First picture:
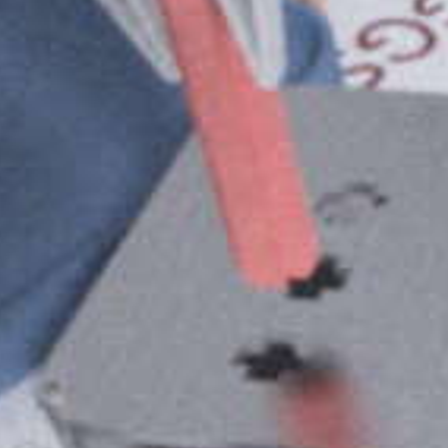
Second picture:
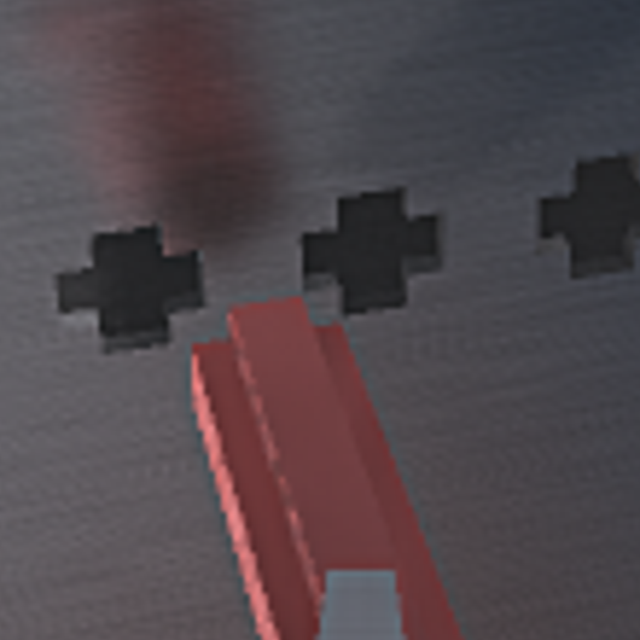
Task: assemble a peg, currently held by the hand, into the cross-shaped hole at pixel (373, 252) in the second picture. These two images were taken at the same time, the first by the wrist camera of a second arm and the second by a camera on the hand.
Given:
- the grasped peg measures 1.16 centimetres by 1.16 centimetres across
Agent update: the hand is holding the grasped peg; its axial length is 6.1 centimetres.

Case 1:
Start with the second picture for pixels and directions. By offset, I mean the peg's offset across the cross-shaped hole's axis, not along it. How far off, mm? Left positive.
10.9 mm

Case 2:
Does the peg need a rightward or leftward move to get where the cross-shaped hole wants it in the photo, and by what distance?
Rightward, 10.9 mm
